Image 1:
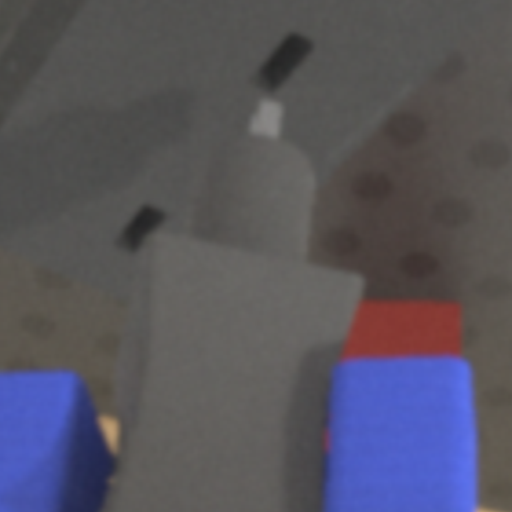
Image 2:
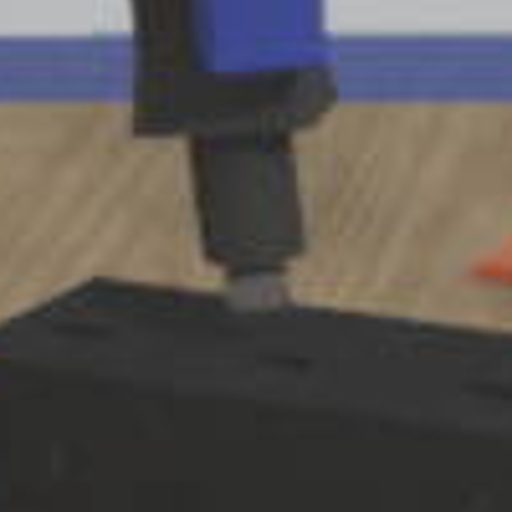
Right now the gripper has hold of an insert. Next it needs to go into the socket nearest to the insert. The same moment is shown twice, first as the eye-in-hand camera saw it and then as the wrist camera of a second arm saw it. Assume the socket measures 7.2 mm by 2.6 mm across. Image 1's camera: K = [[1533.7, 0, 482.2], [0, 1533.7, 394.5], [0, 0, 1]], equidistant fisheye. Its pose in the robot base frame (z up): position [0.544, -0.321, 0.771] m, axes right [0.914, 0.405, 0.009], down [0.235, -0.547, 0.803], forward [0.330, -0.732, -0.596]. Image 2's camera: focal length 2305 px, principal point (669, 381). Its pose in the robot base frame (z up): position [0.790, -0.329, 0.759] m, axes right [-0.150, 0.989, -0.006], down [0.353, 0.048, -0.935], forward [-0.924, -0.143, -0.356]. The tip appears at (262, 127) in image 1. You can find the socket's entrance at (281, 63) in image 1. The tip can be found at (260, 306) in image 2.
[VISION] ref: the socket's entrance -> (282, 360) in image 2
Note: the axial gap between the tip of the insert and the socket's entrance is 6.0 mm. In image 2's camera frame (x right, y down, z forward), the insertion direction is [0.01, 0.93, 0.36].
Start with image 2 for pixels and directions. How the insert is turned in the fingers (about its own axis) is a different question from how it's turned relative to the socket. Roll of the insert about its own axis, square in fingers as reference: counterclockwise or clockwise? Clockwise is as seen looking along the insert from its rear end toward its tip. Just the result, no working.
clockwise
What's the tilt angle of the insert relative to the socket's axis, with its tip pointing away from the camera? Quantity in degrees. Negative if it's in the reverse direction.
-1
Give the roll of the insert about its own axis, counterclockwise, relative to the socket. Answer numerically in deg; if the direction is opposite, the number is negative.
19
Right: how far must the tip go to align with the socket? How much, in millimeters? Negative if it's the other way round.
1.9
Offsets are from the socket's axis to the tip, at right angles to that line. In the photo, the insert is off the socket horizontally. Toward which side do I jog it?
The right side
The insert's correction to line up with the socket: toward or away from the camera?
Toward
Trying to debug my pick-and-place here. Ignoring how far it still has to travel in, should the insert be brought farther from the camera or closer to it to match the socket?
Closer
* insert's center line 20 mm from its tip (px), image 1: (234, 318)
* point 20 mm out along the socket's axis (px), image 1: (261, 235)
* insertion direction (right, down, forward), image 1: [-0.01, -0.80, 0.60]
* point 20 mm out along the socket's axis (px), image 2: (270, 183)
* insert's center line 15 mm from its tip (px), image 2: (244, 172)
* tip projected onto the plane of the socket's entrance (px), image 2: (264, 358)
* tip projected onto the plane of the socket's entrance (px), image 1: (269, 79)
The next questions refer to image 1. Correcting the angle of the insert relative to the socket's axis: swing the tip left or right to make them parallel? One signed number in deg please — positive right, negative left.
-1
